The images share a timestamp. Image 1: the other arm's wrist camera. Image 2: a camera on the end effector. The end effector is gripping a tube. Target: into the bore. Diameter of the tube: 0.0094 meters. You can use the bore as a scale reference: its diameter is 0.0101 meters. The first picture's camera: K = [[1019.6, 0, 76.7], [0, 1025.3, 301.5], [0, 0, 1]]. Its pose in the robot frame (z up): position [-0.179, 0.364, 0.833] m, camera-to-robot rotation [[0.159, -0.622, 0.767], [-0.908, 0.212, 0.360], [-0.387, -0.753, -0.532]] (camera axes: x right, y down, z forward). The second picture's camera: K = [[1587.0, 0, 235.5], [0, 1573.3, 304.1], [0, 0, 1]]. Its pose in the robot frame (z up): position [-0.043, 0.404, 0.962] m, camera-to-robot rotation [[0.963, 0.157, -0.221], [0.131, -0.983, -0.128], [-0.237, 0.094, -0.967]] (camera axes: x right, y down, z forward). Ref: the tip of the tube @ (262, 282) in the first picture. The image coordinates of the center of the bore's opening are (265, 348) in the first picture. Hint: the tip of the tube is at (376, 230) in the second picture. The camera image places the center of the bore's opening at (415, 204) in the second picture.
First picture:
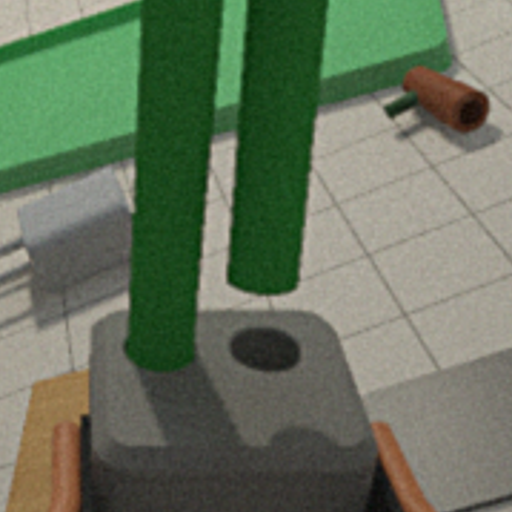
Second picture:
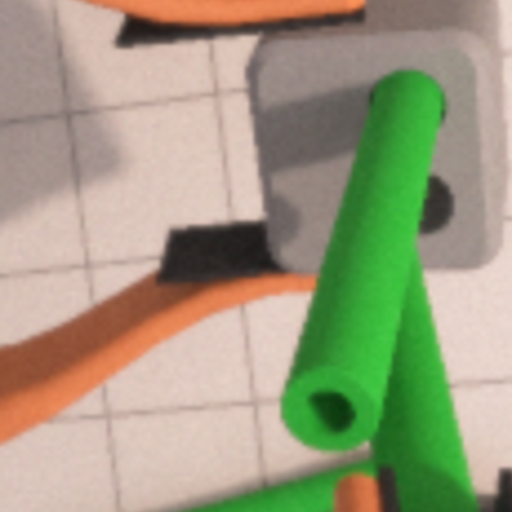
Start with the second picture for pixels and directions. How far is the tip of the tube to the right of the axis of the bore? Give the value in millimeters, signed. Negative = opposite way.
-4.4

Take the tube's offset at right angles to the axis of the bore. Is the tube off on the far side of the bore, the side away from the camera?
No

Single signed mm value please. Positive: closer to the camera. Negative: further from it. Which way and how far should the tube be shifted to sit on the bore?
-1.4

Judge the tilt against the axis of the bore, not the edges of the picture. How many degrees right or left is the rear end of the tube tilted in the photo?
10° right.

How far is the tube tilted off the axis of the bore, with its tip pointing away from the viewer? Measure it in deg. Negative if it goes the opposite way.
3
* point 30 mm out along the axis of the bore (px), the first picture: (292, 151)
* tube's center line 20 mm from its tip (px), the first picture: (275, 128)
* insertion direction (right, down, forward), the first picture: [-0.01, 0.83, 0.56]
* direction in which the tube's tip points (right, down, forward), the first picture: [-0.01, 0.92, 0.40]
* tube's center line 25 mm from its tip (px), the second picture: (393, 321)
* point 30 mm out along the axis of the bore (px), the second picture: (394, 306)
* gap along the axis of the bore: 13.4 mm
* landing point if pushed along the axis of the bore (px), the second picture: (386, 189)
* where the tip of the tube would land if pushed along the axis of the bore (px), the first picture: (251, 365)

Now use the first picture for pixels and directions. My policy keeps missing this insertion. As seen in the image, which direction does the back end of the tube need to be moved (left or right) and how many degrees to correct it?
Right, 2 degrees

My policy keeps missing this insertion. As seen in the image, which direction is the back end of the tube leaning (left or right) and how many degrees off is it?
Left, 2 degrees
